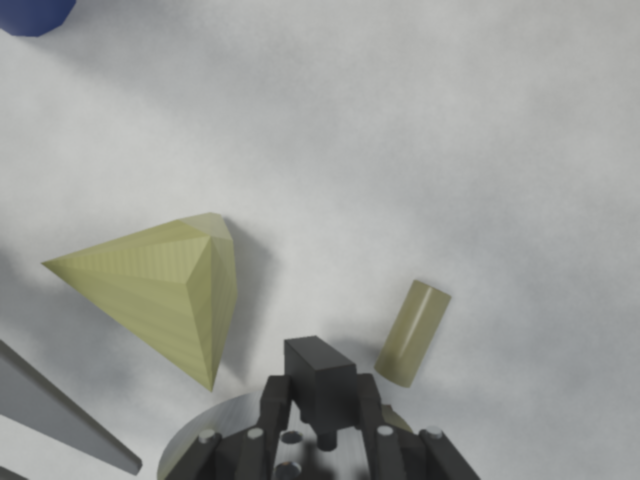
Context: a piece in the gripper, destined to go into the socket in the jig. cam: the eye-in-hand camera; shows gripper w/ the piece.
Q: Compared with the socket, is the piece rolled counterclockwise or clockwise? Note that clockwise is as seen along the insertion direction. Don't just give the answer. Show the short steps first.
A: Across its leading end, its midline runs from (308, 434) to (326, 430)
Matched to the socket, that would run from (308, 432) to (326, 432)
So it's rolled about 21° counterclockwise
Answer: Counterclockwise
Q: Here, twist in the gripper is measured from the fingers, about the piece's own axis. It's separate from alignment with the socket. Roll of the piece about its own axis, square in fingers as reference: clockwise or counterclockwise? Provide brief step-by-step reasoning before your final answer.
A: Across its leading end, its midline runs from (308, 434) to (326, 430)
Square in the fingers, that would run from (308, 432) to (326, 432)
So it's rolled about 21° counterclockwise
Answer: Counterclockwise
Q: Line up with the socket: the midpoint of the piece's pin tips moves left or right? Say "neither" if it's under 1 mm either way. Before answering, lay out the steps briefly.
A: Leading end at (317, 432), socket at (289, 452)
Gap along the axis ≈ 5.1 mm
Pushed straight in, it lands at (317, 444)
Its miss has a component of 28.1 px right
Scale that way ≈ 2.38 px/mm
Offset = 28.1 / 2.38 = 11.8 mm
Answer: Left
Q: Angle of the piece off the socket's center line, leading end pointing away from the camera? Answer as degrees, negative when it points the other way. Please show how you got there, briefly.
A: If it were straight, the piece would be seen about 61° from end-on
It's seen about 61° from end-on
Its rear end leans 61 - 61 = 0°
Answer: 0
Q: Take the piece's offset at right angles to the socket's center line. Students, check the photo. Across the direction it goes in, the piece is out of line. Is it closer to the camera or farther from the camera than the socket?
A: Farther
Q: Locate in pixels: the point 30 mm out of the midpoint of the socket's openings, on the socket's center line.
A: (288, 380)
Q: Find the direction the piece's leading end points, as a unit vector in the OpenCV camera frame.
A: [0.02, 1.00, 0.01]
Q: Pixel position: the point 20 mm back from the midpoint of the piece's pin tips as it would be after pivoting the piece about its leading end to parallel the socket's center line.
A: (316, 385)
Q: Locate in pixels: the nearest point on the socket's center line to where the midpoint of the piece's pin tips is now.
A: (289, 440)
